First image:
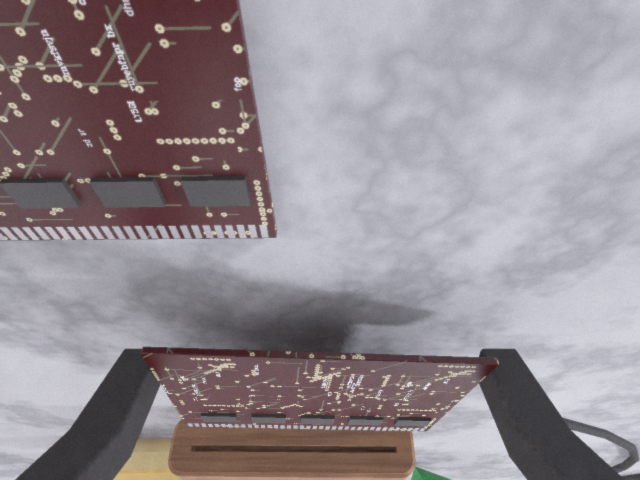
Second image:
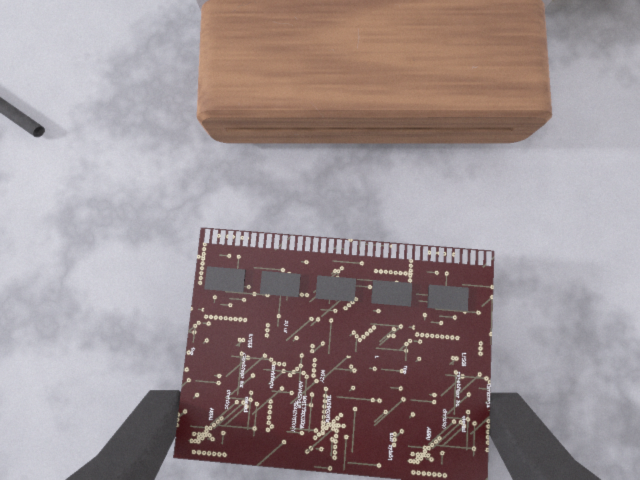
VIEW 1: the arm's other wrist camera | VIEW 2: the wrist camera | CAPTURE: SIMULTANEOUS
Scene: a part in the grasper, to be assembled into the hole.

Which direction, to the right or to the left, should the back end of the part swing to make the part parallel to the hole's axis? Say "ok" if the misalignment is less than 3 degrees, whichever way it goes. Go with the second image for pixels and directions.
Right
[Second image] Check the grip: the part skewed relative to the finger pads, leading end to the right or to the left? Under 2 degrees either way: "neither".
Right
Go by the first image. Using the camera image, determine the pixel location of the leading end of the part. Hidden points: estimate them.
(309, 426)
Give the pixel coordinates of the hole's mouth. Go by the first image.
(293, 448)
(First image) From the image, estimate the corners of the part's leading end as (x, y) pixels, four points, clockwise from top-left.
(193, 421), (421, 426), (421, 431), (192, 426)
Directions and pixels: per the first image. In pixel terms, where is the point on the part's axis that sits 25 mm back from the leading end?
(314, 402)
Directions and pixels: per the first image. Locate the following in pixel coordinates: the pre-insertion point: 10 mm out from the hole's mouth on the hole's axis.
(292, 442)
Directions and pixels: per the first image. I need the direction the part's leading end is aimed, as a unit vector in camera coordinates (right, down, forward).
[-0.08, 0.61, 0.79]
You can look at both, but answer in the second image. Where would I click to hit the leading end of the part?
(346, 239)
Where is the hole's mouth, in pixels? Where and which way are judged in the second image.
(368, 129)
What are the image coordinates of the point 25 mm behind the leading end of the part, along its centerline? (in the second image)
(338, 337)
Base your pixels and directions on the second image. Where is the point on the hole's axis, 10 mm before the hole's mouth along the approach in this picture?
(369, 165)
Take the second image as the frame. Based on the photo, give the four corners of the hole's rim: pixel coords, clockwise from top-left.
(229, 127), (509, 127), (506, 130), (231, 130)
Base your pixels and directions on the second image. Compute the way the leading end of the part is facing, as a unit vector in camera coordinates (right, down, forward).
[0.08, -0.99, 0.13]
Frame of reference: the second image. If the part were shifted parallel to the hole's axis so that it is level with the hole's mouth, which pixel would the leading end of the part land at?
(345, 130)
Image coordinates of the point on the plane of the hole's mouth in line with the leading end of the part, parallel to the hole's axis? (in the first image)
(310, 447)
